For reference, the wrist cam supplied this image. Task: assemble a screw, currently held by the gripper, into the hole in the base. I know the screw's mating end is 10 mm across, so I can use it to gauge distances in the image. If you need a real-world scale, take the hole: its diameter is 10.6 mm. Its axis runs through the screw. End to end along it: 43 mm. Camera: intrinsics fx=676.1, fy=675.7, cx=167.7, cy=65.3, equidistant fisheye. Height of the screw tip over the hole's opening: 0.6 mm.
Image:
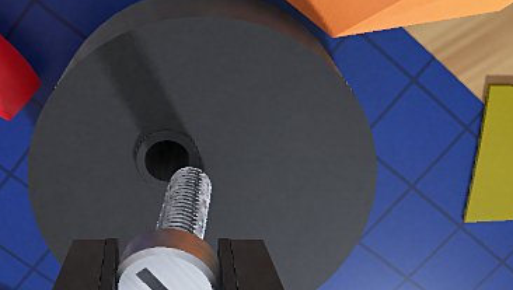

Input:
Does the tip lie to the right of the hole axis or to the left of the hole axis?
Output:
right
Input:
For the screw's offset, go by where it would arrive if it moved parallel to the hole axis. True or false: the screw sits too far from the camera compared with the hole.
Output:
True
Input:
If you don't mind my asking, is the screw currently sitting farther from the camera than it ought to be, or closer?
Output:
farther
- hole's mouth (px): (167, 161)
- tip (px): (190, 184)
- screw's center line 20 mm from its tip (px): (180, 228)
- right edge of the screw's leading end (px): (211, 186)
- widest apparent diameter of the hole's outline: 46 px
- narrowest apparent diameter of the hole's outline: 41 px
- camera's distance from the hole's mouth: 15.6 cm
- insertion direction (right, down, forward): [0.04, -0.30, 0.95]
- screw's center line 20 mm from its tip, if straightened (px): (189, 229)
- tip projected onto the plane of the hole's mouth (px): (190, 183)
